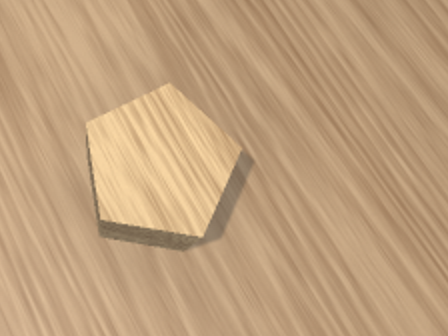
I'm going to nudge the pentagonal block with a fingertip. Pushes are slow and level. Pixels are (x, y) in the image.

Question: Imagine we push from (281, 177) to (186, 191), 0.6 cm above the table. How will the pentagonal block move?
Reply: It slides along with almost no turn.
